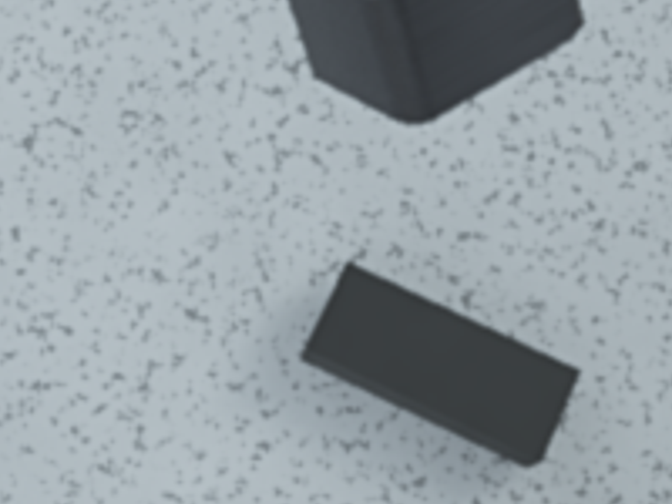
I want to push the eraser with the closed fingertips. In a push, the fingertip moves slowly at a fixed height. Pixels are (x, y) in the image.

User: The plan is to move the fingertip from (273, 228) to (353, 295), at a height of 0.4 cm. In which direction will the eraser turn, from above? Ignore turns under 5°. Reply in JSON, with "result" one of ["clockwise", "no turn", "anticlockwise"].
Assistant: {"result": "no turn"}
